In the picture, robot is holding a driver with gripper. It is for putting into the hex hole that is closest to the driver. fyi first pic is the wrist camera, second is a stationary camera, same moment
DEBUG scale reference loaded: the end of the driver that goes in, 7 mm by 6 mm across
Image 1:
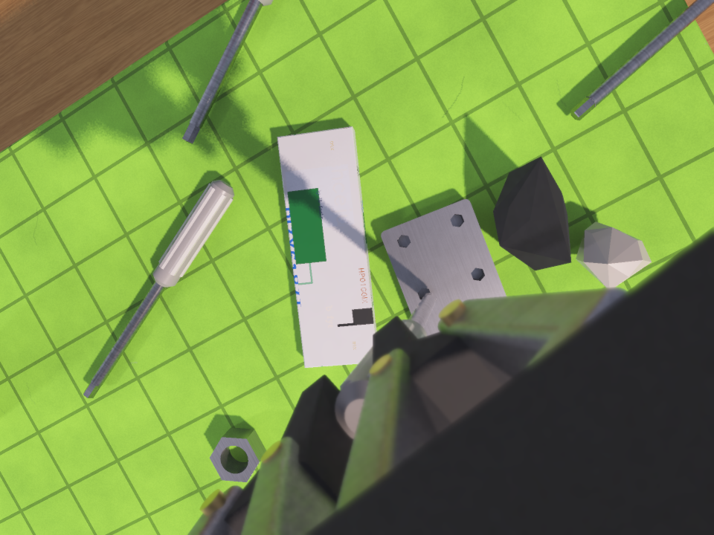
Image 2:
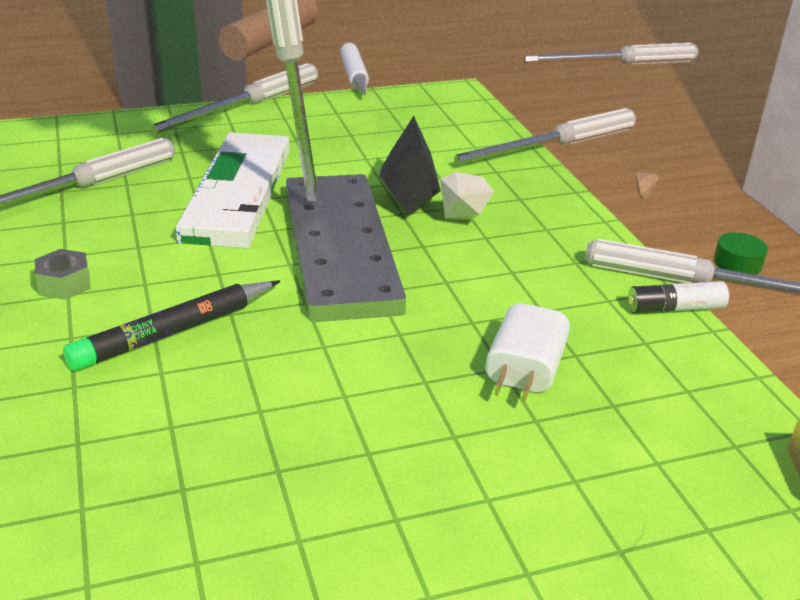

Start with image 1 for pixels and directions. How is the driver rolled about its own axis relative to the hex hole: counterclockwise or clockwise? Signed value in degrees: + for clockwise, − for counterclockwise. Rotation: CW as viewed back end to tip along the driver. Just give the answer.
-19
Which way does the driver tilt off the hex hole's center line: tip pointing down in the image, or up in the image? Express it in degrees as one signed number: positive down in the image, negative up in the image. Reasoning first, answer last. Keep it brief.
Tip at (430, 298)
50 mm back along its center line: (419, 317)
If it were straight, that would be at (434, 315)
The difference has a component of 2.7 px down in the image
At about 2.37 px/mm, that's 2.7 / 2.37 = 1.1 mm
Its back end leans asin(1.1 / 50) = 1° that way, so its tip points up in the image
=> -1
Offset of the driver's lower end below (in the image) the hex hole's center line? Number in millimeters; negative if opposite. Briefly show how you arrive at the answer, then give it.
Tip at (430, 298), hex hole at (424, 294)
Gap along the axis ≈ 6.5 mm
Pushed straight in, it lands at (429, 296)
Its miss has a component of 2.4 px down in the image
Scale that way ≈ 1.86 px/mm
Offset = 2.4 / 1.86 = 1.3 mm
=> 1.3
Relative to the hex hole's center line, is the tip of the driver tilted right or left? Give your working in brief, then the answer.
Tip at (430, 298)
50 mm back along its center line: (419, 317)
If it were straight, that would be at (434, 315)
The difference has a component of 14.9 px left
At about 2.42 px/mm, that's 14.9 / 2.42 = 6.2 mm
Its back end leans asin(6.2 / 50) = 7° that way, so its tip points right
=> Right
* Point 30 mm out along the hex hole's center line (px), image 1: (425, 302)
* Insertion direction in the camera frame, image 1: [0.12, -0.08, 0.99]
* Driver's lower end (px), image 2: (313, 199)
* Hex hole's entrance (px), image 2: (309, 207)
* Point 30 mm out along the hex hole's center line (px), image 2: (308, 161)
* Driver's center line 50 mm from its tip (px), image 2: (300, 119)
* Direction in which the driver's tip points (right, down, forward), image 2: [0.09, 0.82, 0.56]
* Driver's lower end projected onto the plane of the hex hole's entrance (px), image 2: (313, 209)
